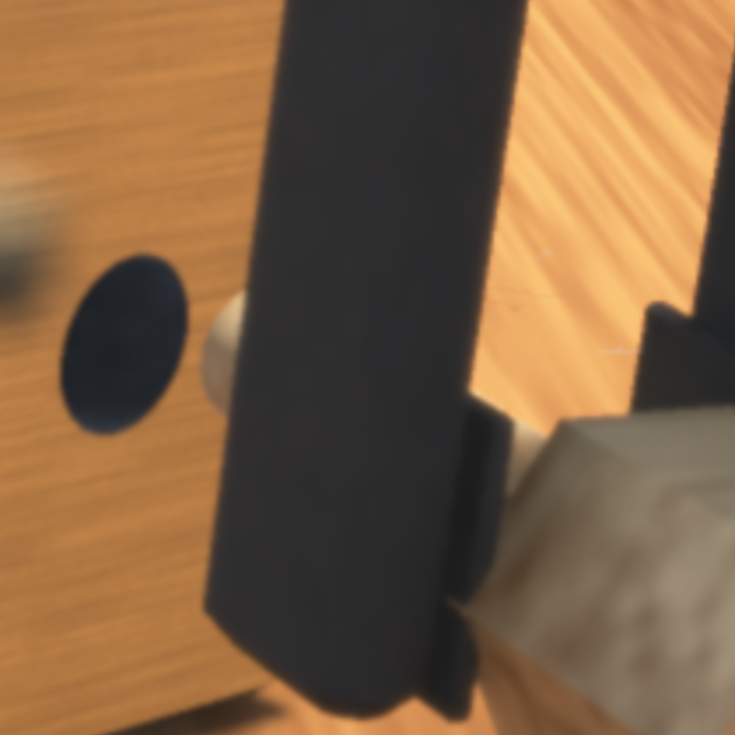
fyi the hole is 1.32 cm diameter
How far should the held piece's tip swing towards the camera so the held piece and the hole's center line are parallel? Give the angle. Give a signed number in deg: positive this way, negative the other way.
+17
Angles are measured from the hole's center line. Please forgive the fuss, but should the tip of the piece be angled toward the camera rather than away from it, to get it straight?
Yes
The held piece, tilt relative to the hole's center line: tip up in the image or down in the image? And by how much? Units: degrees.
Up, 8°
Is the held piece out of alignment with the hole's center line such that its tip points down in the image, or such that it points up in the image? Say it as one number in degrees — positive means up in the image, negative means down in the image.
+8
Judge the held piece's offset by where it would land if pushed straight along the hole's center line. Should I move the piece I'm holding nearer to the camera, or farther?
I should move it nearer.
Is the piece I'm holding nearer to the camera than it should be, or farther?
It's farther than it should be.
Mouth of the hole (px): [125, 345]
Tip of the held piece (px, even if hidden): [258, 348]
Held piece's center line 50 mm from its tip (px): [688, 627]
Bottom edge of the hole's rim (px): [91, 433]
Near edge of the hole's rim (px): [68, 324]
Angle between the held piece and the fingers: 90°
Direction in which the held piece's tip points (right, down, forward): [-0.46, -0.31, 0.83]
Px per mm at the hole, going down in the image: 14.4
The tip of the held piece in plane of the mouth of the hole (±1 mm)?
No
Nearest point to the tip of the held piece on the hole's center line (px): [235, 387]
